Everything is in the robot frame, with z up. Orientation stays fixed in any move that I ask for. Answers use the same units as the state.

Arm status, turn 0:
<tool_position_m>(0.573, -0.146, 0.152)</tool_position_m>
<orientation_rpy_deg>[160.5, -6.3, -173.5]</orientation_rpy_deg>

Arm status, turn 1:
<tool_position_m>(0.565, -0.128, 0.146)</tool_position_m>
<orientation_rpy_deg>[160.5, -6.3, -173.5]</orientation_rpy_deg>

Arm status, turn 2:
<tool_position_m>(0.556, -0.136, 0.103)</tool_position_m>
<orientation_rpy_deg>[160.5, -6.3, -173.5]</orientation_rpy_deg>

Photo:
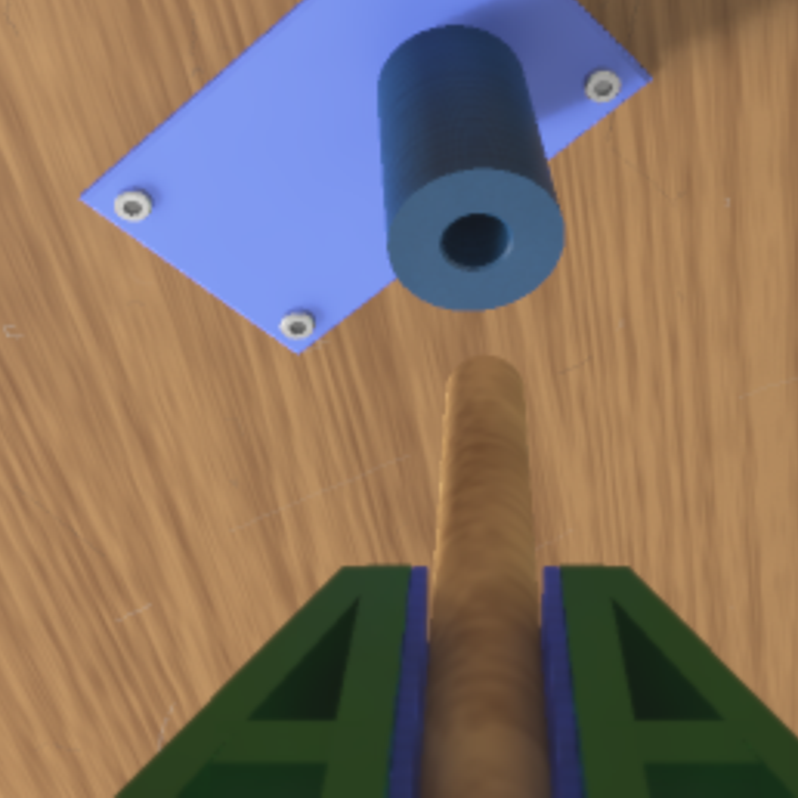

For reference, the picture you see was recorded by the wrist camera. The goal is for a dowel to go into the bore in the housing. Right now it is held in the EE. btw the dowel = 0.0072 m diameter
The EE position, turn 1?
(0.565, -0.128, 0.146)
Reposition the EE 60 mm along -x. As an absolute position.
(0.496, -0.136, 0.103)
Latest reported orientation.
[160.5, -6.3, -173.5]
